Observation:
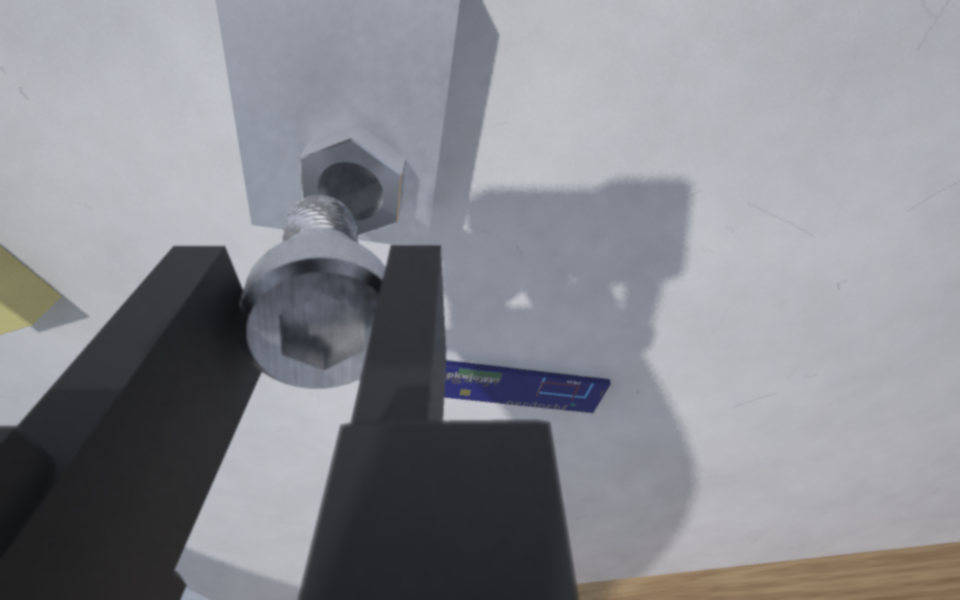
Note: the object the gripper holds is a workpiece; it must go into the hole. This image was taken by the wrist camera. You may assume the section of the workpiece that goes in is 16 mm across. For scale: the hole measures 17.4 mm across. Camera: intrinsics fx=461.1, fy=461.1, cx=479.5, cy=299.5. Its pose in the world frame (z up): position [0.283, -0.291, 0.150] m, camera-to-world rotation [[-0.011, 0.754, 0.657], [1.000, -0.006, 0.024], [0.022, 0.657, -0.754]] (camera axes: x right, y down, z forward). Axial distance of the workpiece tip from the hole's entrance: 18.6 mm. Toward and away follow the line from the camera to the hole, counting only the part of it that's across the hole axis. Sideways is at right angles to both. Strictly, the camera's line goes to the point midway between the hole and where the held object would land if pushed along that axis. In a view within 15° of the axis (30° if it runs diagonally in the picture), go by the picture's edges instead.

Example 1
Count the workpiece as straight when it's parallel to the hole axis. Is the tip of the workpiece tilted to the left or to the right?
The tip is tilted to the left.
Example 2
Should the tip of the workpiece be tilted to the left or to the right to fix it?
The tip should be tilted to the right.
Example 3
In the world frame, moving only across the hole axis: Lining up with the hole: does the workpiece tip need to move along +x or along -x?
+x
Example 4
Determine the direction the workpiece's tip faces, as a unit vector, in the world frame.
[0.16, -0.27, -0.95]
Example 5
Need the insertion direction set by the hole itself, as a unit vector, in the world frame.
[0.00, 0.00, -1.00]
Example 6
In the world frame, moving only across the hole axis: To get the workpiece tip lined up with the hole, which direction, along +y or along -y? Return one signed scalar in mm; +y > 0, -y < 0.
+3.3
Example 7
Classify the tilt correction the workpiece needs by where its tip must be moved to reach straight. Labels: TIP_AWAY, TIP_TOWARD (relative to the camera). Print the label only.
TIP_TOWARD
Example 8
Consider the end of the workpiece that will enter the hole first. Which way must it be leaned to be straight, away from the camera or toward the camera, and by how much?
Toward the camera, 16°
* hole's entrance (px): x=350, y=192
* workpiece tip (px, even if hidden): x=321, y=226
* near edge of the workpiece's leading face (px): x=331, y=198
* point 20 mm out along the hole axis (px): x=334, y=233
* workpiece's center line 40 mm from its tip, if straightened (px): x=265, y=351
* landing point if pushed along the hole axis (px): x=337, y=188
